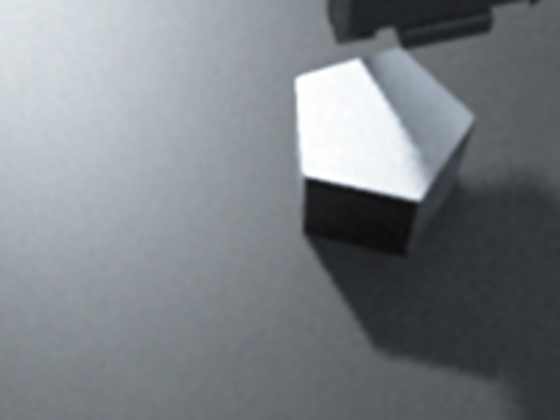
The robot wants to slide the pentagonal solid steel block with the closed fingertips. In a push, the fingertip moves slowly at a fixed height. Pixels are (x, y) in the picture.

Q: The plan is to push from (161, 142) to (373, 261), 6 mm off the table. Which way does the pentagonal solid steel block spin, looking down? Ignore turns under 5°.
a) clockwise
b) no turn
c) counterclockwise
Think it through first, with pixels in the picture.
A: In the picture, it goes mostly right.
The center of mass is at (374, 155). Projected to the push's height, it's at (371, 174).
The push's line passes below the center of mass.
Pushing right, below the center of mass, turns it counterclockwise.
Answer: c
